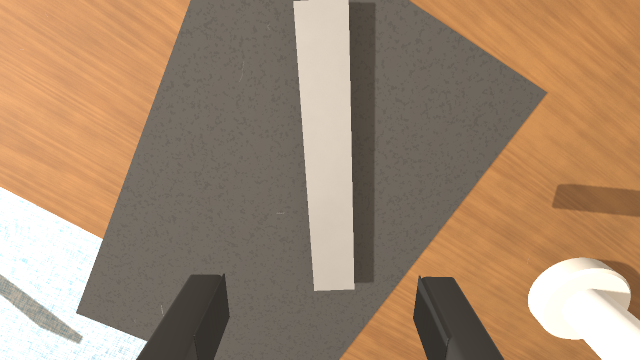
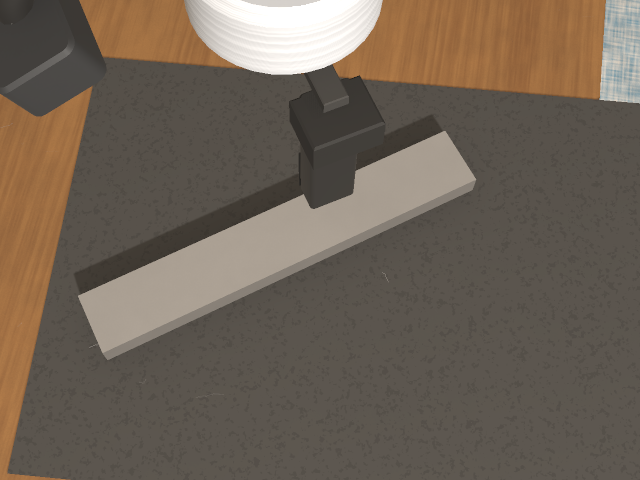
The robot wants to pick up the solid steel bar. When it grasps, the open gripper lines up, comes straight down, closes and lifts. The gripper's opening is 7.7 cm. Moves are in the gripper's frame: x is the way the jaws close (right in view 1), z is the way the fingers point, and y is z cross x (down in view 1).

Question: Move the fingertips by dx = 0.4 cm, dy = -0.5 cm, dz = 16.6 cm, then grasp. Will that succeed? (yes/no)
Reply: yes

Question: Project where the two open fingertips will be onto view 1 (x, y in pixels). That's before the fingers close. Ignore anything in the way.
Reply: (284, 165) and (369, 165)

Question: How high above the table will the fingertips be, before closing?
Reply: 0.7 cm

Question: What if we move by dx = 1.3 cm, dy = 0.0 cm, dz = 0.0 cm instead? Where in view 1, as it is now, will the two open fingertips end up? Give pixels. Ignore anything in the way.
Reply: (259, 295) and (447, 297)

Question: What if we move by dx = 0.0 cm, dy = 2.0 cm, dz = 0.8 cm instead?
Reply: (236, 318) and (405, 320)
